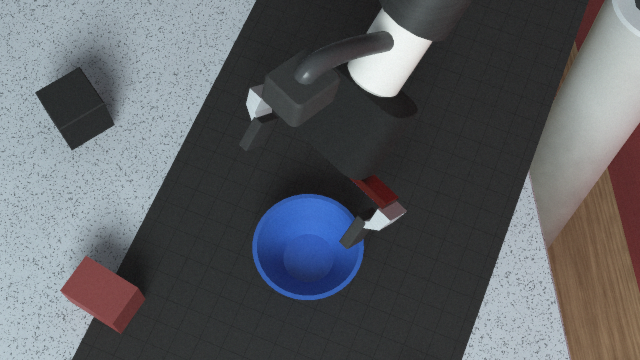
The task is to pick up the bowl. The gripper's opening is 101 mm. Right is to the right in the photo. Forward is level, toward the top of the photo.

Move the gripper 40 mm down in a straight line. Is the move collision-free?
No
